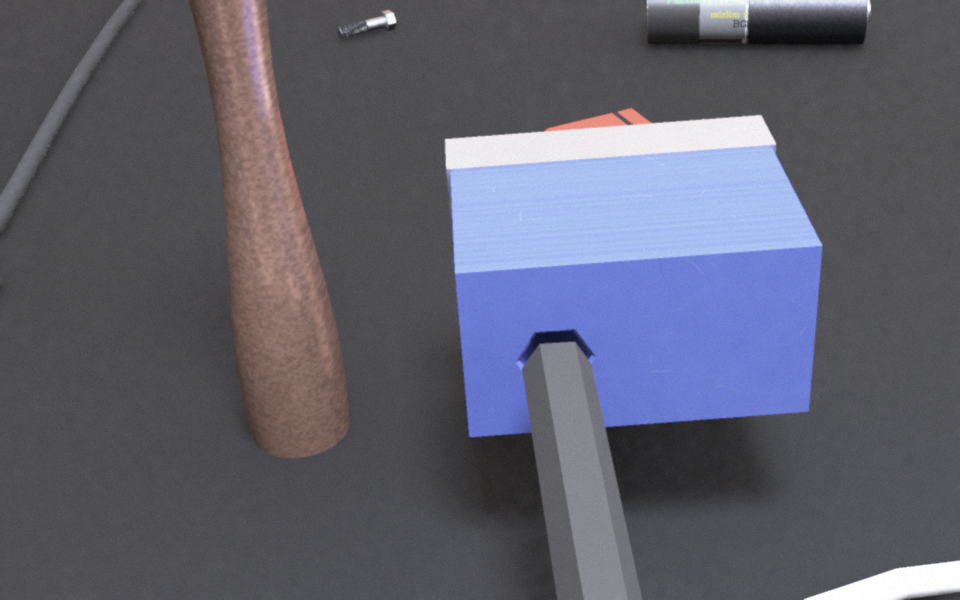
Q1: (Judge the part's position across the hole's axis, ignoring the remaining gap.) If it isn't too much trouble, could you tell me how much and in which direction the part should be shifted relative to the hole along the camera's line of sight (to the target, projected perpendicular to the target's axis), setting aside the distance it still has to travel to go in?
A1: 3.6 mm away from the camera
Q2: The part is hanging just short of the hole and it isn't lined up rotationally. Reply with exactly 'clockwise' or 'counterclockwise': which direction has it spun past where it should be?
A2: clockwise
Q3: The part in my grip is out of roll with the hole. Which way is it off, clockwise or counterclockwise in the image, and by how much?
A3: Clockwise, by 3°.
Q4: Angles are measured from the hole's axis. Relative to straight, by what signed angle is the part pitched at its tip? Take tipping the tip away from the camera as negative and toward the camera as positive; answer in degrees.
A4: +7°
